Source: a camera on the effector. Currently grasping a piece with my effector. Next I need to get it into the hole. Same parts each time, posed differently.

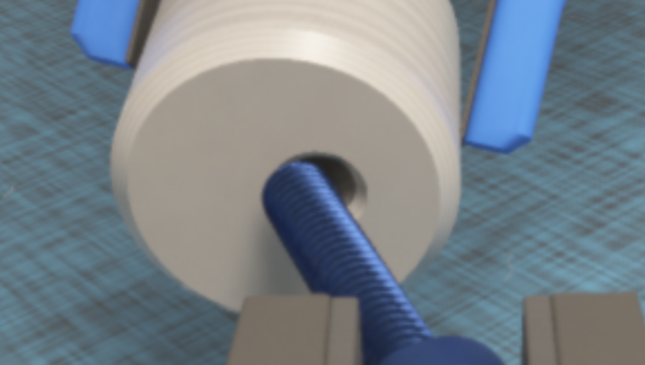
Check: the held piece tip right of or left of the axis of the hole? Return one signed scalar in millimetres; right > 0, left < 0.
-3

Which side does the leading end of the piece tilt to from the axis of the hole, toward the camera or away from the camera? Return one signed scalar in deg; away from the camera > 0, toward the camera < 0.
9.3
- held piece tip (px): [294, 192]
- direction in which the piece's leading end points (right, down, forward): [-0.35, -0.50, 0.79]

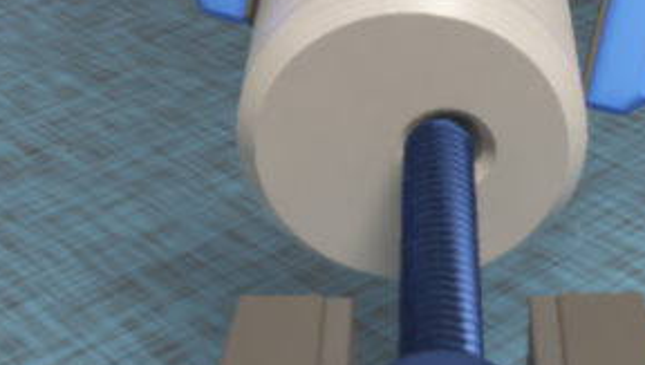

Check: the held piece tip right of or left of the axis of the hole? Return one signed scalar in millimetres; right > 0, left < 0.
-1

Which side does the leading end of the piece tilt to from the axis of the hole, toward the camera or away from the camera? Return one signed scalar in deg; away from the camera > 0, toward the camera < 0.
-0.1
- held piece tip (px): [438, 148]
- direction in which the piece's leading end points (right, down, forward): [-0.01, -0.63, 0.78]
